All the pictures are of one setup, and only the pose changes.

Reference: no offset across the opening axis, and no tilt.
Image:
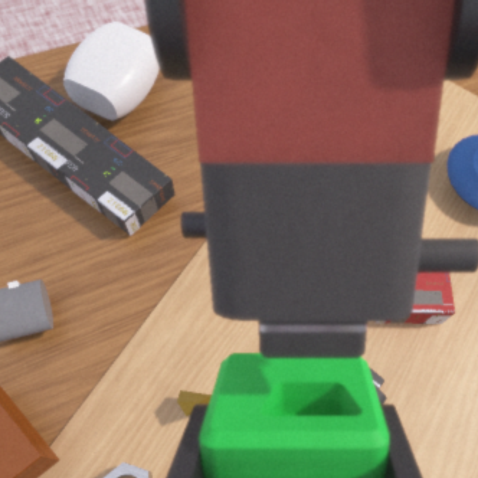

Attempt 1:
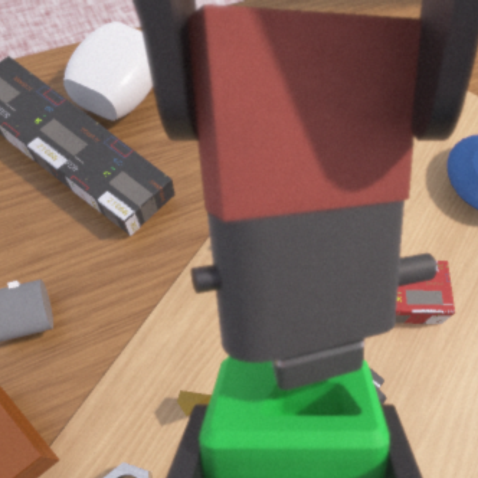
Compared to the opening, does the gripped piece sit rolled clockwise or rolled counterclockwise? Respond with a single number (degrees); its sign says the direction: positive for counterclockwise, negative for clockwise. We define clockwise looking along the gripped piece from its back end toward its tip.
25
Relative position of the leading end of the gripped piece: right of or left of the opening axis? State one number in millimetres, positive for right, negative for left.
0.1
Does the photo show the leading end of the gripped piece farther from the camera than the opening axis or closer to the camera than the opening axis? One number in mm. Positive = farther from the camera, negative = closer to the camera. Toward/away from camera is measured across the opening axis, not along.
4.5
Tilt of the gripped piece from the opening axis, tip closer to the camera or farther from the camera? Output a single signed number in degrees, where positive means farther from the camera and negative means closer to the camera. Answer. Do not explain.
0
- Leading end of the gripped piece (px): (311, 368)
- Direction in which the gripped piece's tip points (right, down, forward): [0.03, 0.90, 0.44]

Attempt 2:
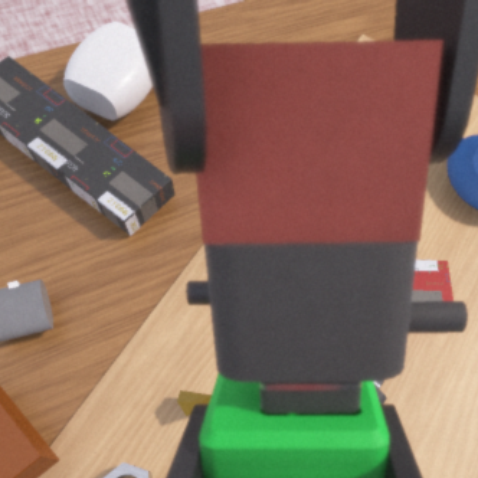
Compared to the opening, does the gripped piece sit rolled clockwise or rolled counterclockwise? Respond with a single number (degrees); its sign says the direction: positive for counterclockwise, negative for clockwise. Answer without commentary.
0
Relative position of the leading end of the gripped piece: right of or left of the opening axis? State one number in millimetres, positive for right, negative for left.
-0.1
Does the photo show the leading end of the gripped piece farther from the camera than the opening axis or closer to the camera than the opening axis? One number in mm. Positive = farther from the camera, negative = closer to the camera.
0.0
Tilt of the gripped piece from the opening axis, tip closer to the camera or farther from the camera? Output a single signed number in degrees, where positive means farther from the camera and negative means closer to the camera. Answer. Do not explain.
0
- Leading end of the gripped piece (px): (309, 397)
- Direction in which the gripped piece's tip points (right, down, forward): [0.01, 0.89, 0.45]

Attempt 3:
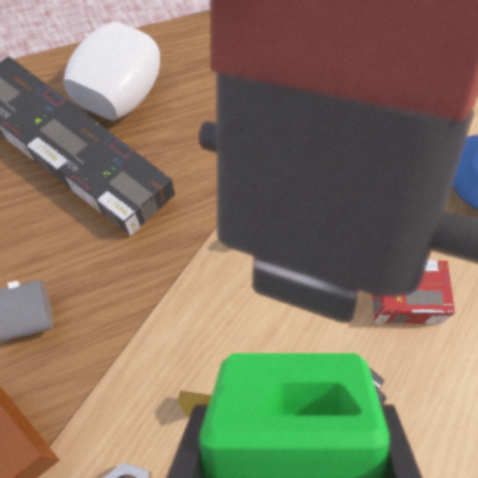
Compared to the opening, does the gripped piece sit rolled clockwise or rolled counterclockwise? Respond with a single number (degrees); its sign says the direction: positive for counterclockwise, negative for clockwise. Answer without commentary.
-25
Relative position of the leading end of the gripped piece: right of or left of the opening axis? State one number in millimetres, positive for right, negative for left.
-0.3
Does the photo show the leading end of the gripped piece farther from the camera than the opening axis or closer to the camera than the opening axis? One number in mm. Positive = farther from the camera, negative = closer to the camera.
-0.2
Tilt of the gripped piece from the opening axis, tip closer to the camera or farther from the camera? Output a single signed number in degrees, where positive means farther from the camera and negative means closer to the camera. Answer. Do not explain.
11
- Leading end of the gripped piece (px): (310, 294)
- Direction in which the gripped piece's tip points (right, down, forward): [-0.10, 0.78, 0.61]

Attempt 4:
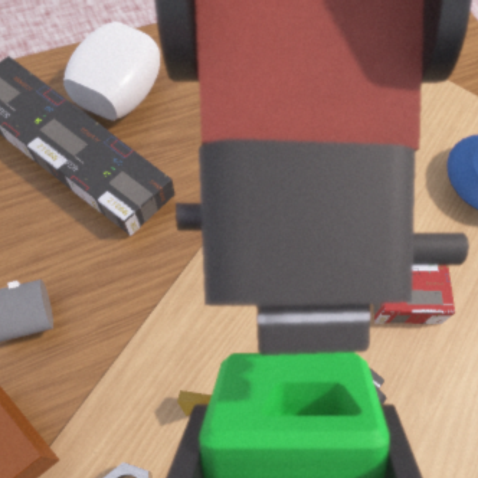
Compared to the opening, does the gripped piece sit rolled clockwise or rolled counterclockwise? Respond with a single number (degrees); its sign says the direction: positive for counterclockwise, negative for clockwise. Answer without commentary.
9
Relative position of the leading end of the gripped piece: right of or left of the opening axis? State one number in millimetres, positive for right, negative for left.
-0.3
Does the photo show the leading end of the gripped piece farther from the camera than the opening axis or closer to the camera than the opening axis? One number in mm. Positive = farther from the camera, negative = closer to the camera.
-5.5
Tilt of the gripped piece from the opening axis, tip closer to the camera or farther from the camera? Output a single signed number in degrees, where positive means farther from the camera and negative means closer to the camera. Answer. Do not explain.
-19
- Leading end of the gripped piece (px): (309, 348)
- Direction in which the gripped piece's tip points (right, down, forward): [0.01, 0.99, 0.14]

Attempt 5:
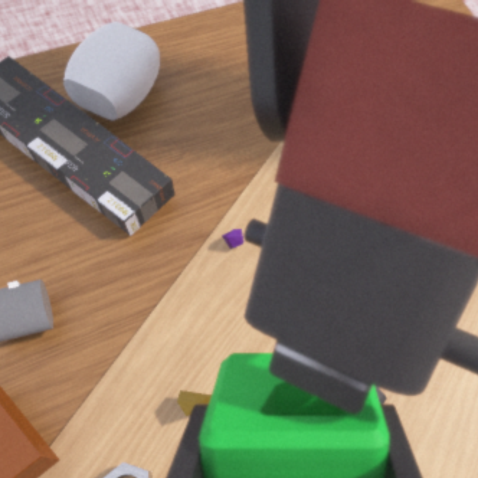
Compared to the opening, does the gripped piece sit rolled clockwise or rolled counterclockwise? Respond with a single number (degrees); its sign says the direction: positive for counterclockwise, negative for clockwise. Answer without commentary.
-23
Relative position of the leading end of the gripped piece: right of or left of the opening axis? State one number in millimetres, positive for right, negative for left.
1.9
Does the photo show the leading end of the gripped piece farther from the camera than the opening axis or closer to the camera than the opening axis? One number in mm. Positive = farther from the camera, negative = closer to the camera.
-2.0
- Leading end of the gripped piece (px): (320, 381)
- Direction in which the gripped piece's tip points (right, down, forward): [-0.27, 0.85, 0.45]

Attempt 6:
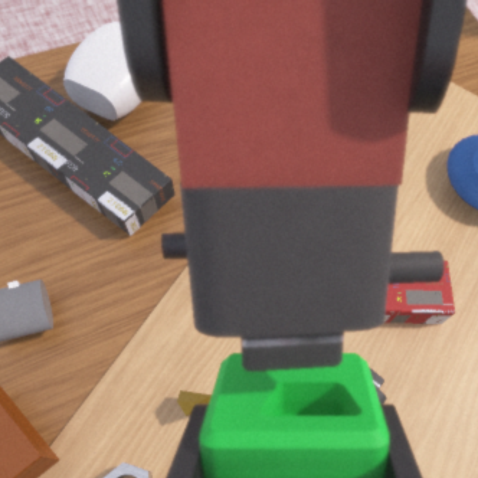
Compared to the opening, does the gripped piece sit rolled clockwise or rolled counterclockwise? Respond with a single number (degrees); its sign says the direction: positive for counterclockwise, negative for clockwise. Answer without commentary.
8
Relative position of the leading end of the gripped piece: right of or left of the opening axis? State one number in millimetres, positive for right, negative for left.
-4.0
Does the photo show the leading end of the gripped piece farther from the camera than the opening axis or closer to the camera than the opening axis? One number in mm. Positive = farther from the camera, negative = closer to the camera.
2.2
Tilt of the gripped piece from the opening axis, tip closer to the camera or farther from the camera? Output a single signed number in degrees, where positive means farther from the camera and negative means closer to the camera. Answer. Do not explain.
0
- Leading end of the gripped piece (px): (289, 355)
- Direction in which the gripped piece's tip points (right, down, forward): [-0.01, 0.89, 0.45]

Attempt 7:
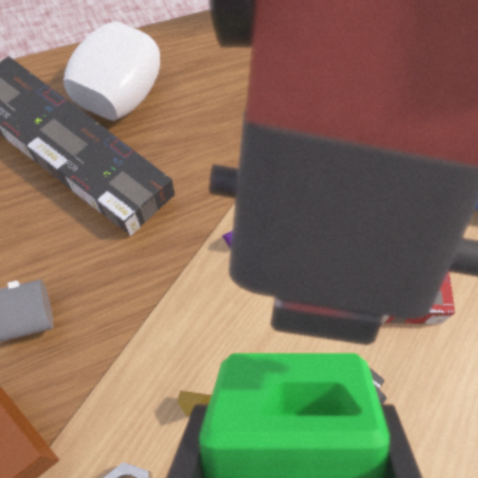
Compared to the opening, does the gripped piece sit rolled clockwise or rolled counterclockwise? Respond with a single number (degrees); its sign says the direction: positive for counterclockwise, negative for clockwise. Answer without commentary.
0
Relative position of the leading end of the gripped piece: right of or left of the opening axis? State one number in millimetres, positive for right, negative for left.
1.8
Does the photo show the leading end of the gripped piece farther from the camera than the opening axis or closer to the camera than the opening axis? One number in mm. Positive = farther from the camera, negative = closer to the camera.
0.2
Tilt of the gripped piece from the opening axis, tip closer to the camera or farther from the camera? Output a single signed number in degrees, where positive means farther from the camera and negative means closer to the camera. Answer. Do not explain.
11
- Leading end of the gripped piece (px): (321, 320)
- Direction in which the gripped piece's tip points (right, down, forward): [-0.17, 0.77, 0.62]
